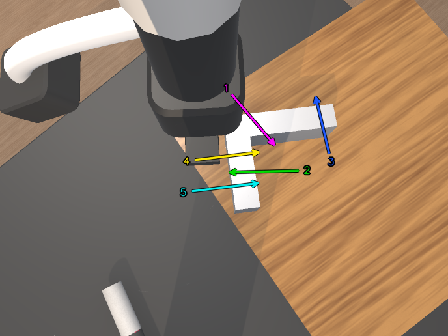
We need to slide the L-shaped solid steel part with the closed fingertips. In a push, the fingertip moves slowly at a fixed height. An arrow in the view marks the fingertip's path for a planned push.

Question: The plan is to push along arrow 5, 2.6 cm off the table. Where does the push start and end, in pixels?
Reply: From (192, 191) to (257, 183)

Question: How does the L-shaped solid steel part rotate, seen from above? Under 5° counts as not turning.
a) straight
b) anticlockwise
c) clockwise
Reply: b
